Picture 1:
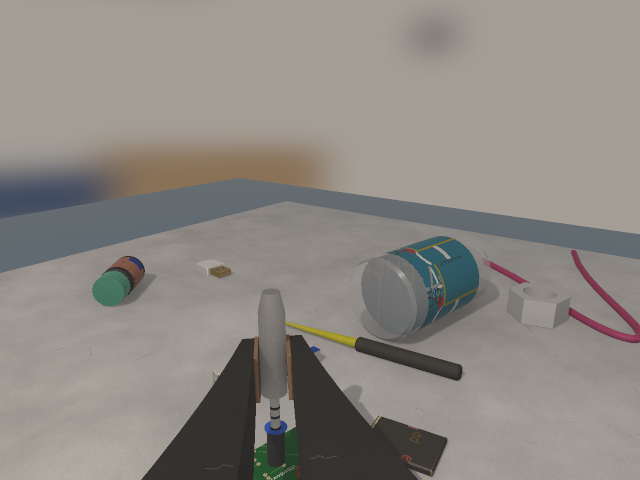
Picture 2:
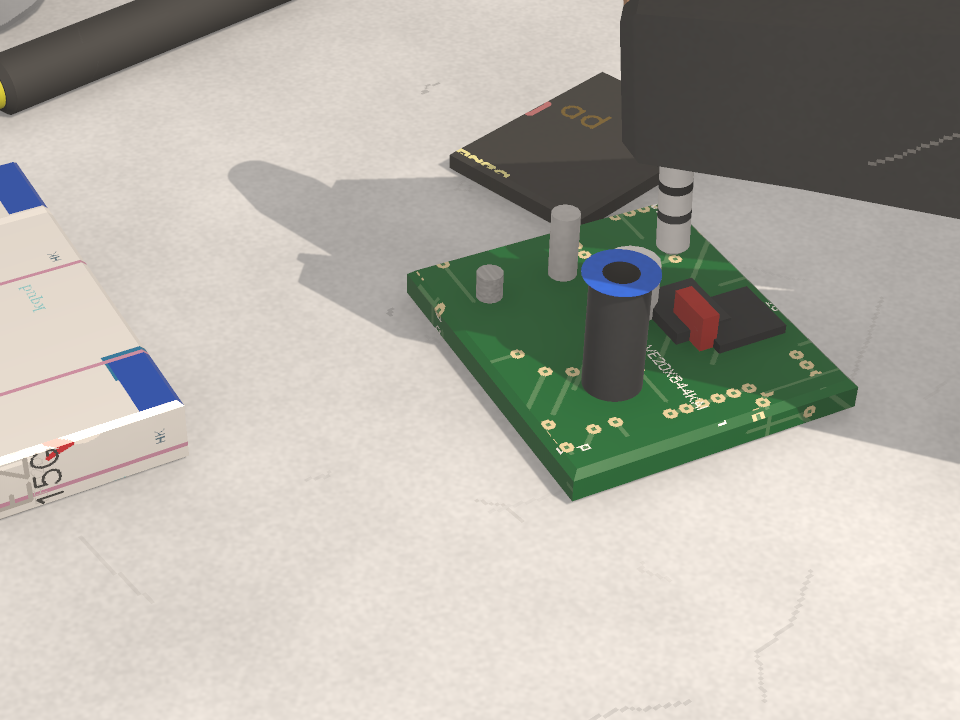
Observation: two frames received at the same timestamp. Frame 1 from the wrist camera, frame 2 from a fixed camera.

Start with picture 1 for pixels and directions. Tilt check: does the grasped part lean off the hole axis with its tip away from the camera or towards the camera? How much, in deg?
Towards, 2 deg

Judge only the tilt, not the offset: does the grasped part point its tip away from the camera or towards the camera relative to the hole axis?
Towards

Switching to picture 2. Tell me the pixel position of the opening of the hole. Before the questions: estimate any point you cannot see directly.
(621, 272)

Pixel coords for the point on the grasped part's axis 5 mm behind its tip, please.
(674, 208)

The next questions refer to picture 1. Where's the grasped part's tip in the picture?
(275, 426)

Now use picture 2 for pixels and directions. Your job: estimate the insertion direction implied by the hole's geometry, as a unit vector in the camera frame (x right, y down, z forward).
[-0.02, 0.78, 0.62]

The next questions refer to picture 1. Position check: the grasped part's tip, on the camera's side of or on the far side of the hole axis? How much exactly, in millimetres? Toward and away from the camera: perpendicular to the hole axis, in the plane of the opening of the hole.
Camera's side, 5.1 mm

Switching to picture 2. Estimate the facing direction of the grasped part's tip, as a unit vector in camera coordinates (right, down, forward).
[0.02, 0.77, 0.63]

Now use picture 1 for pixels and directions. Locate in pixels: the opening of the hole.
(275, 427)

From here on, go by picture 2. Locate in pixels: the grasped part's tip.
(672, 247)

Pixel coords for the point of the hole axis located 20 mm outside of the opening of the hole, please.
(635, 110)

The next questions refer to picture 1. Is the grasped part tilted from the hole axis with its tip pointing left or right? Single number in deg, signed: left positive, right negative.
-1

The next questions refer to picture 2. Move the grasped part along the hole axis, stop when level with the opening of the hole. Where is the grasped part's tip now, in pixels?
(669, 279)

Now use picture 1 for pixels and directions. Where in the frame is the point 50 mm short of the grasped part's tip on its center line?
(270, 295)

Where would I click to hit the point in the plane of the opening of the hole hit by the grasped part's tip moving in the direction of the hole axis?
(275, 436)
